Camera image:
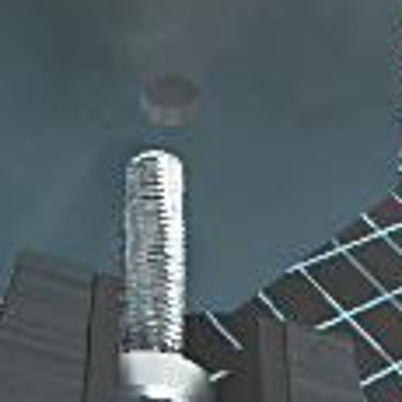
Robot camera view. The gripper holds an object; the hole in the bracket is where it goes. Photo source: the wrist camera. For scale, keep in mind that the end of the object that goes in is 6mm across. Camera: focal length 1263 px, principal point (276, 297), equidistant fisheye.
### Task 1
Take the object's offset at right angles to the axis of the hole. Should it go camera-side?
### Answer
Yes.

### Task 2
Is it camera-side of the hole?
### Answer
No.

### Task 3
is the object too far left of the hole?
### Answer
yes

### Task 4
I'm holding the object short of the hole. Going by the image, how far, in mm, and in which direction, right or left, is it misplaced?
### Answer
1.1 mm, left
